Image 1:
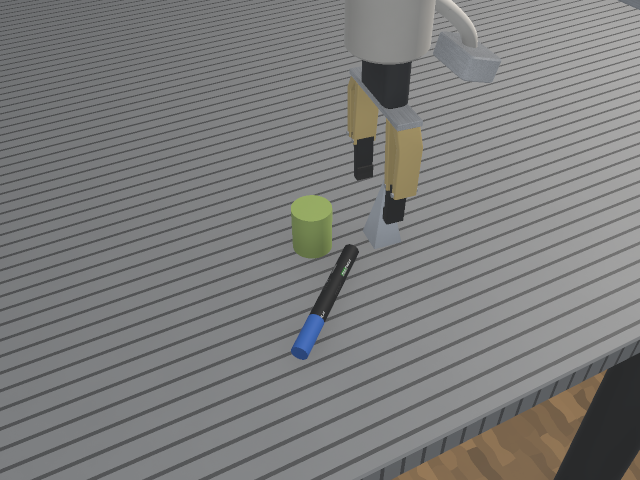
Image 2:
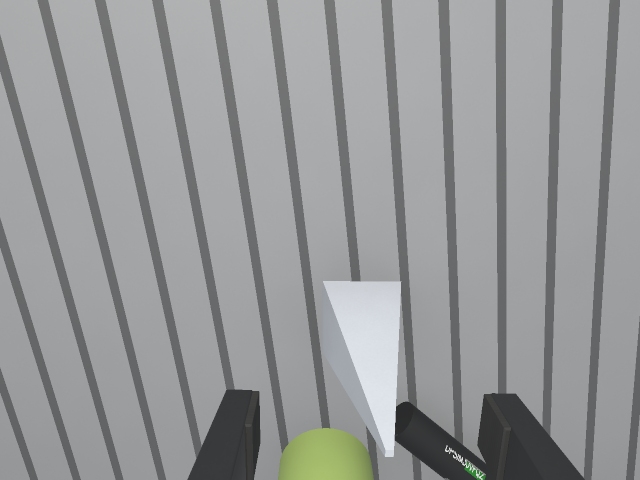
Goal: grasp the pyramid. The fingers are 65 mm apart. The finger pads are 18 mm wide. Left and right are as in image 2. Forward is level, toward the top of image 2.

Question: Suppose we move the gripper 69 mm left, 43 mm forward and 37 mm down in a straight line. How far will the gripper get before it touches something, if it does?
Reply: About 30 mm
